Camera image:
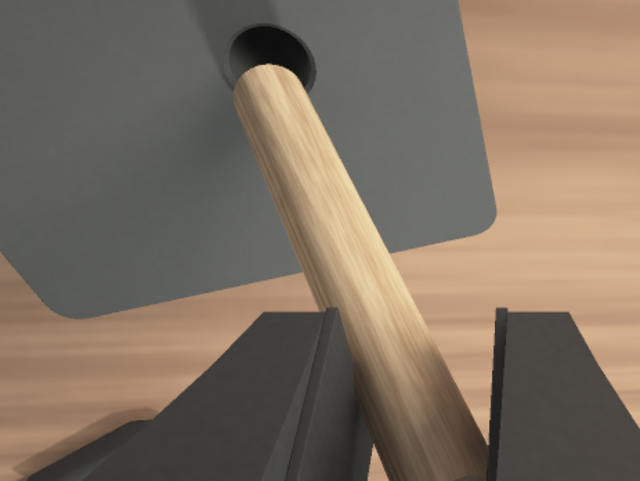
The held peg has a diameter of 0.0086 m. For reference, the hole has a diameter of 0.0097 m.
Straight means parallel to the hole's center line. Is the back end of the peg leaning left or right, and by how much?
Right, 13°

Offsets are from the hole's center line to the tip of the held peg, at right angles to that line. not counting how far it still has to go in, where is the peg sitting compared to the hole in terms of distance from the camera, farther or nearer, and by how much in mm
farther, 2 mm

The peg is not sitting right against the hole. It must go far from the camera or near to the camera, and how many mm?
Near to the camera, by 2 mm.
